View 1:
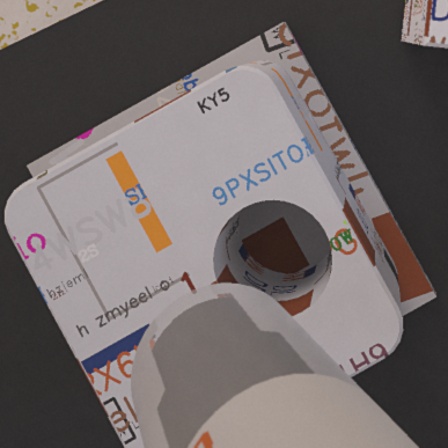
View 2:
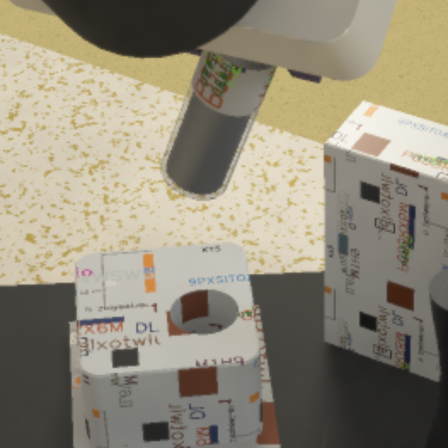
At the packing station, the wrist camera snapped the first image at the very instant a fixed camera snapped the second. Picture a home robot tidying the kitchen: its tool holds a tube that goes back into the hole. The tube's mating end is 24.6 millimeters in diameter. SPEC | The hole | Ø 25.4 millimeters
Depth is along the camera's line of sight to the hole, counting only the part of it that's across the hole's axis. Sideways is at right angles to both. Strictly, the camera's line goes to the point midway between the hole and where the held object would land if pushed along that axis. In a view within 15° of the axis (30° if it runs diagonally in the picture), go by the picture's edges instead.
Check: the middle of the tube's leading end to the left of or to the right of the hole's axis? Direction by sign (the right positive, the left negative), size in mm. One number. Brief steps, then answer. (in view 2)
Tip at [193, 176], hole at [204, 311]
Gap along the axis ≈ 62.1 mm
Pushed straight in, it lands at [201, 310]
Its miss has a component of 2.7 px to the left
Scale that way ≈ 2.72 px/mm
Offset = 2.7 / 2.72 = 1.0 mm
Final answer: -1.0
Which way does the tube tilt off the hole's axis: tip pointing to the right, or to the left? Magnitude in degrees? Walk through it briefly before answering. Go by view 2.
Tip at [193, 176]
50 mm back along its center line: [234, 71]
If it were straight, that would be at [186, 55]
The difference has a component of 47.7 px to the right
At about 3.04 px/mm, that's 47.7 / 3.04 = 15.7 mm
Its back end leans asin(15.7 / 50) = 18° that way, so its tip points to the left
Final answer: Left, 18°
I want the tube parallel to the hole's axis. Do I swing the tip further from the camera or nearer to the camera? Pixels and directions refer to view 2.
Nearer
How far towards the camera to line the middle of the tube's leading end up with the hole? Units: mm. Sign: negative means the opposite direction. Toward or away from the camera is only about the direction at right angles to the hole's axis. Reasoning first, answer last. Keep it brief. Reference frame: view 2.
View 2: tip at [193, 176], hole at [204, 311]
View 1: tip at [218, 368], hole at [272, 259]
Let g be the gap along the axis, d the offset away from view 2's camera, and s the offset to the right in view 2
s ≈ -1.0 mm
In view 2 it looks 47.1 mm out along the axis: 0.75 g + 0.66 d = 47.1
In view 1 it looks 16.7 mm out along the axis: 0.26 g - 0.62 d - 0.74 s = 16.7
Solving: g = 62.4 mm, d = 0.4 mm
Final answer: +0.4
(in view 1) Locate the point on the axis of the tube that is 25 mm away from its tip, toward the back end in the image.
[256, 436]
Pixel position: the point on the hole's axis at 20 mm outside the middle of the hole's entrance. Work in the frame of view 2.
[201, 270]
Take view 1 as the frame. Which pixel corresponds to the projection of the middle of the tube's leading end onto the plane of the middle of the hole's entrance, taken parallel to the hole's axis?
[267, 259]
